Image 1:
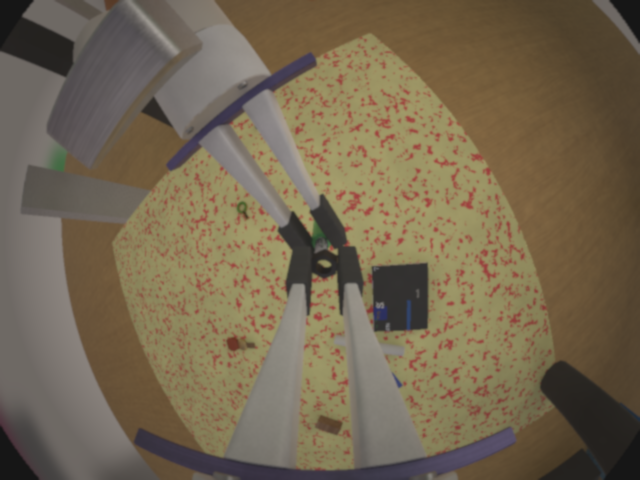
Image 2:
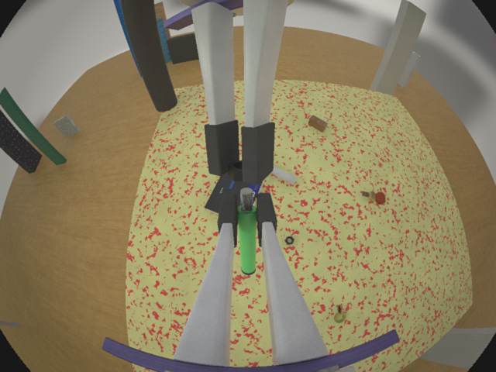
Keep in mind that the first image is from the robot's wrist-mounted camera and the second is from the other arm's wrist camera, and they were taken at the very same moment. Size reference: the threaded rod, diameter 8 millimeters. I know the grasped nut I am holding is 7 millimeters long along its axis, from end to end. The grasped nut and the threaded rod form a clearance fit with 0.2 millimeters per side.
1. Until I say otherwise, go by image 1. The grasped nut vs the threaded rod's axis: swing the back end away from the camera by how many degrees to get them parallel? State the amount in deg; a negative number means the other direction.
3

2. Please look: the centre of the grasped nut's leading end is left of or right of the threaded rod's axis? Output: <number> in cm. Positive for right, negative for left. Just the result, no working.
0.2

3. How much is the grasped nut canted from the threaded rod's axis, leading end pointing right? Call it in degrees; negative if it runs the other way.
7

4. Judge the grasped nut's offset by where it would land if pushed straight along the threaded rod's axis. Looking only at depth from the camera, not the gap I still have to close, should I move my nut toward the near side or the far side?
Toward the far side.
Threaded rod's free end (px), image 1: (321, 253)
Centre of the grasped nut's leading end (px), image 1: (325, 260)
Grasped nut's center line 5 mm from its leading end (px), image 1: (324, 265)
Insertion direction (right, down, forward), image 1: [0.01, -0.47, 0.88]
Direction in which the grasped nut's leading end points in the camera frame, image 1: [0.13, -0.43, 0.89]
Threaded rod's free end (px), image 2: (246, 190)
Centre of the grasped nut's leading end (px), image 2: (240, 175)
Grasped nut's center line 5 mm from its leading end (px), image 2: (241, 168)
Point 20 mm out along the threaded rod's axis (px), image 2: (245, 159)
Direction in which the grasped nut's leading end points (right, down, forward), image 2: [-0.08, 0.83, 0.56]
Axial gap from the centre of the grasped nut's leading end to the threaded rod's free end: 1.1 cm
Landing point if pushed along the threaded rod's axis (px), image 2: (241, 191)
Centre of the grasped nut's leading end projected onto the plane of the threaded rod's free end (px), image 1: (325, 249)
